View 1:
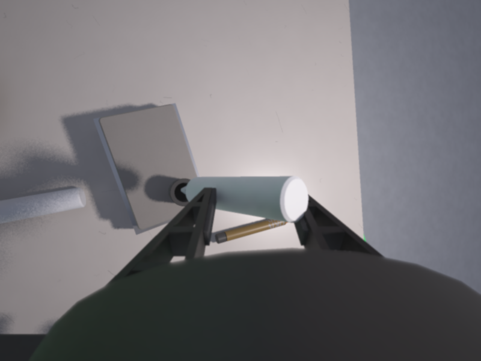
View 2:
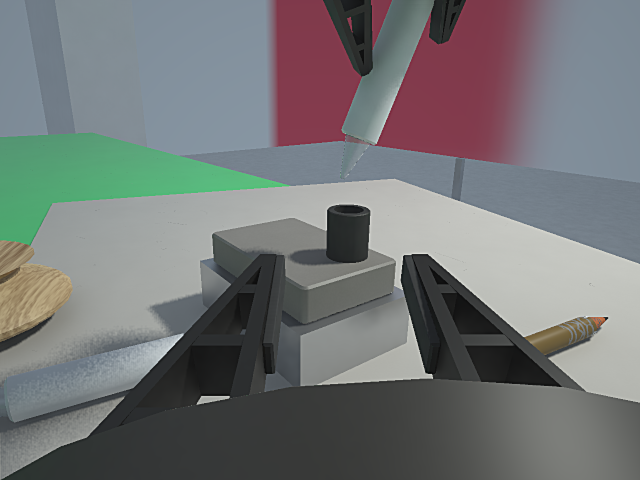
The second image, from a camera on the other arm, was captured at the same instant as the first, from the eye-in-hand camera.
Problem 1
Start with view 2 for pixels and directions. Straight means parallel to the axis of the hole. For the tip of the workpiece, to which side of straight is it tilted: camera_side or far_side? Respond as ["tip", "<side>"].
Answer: ["tip", "camera_side"]
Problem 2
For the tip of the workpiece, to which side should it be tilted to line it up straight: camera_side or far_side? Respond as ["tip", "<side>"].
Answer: ["tip", "far_side"]
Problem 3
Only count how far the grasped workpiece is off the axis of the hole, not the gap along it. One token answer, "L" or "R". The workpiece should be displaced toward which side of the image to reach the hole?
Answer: R
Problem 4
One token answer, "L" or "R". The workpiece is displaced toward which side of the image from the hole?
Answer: L
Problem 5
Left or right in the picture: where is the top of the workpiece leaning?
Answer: Right
